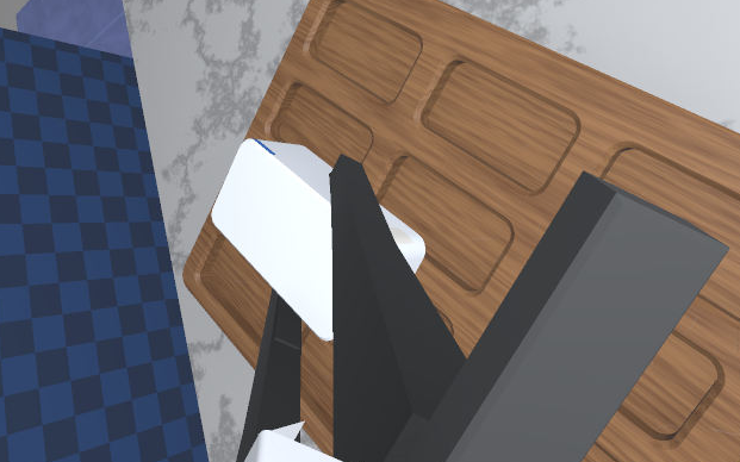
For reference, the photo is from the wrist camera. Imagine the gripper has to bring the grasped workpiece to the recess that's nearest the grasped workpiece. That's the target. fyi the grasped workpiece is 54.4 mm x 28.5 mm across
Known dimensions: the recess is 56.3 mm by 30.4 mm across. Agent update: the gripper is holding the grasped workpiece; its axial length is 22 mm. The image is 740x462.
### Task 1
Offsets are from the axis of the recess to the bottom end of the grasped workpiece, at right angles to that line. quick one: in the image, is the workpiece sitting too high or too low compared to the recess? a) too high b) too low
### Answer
b

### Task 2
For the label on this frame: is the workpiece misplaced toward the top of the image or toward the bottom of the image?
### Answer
Bottom
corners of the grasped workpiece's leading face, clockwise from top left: [298, 143], [429, 244], [381, 331], [264, 217]
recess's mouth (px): [432, 220]
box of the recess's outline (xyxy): [364, 150, 514, 298]
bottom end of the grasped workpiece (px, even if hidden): [336, 229]

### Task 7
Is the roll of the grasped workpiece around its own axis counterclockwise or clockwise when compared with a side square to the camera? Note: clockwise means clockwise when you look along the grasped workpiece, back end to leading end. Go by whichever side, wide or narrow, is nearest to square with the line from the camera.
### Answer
clockwise
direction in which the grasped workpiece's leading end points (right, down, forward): [0.67, 0.11, 0.73]
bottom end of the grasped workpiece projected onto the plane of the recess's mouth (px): [454, 224]

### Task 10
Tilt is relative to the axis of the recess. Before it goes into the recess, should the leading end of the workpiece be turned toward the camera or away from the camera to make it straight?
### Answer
away

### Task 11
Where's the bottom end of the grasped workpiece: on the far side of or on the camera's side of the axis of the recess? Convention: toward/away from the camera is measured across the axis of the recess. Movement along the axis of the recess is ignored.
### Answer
camera's side
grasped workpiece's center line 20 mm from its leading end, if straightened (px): [291, 231]
